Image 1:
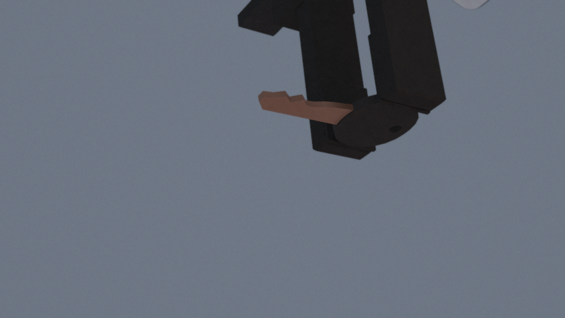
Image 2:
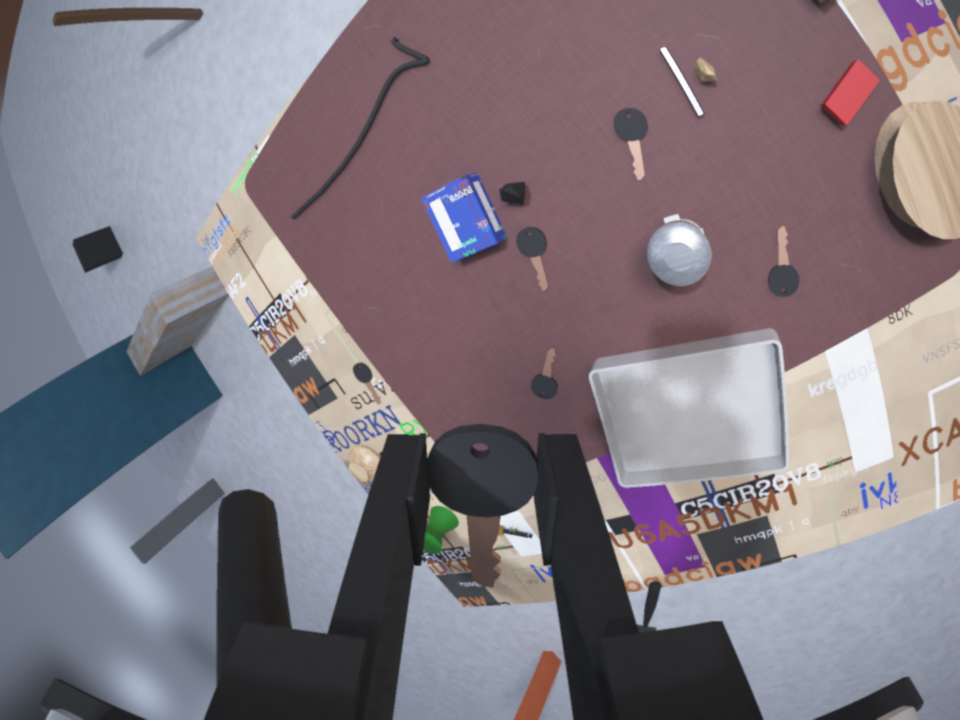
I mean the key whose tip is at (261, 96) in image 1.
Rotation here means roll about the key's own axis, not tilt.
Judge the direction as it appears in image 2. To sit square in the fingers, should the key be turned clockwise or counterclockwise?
Counterclockwise
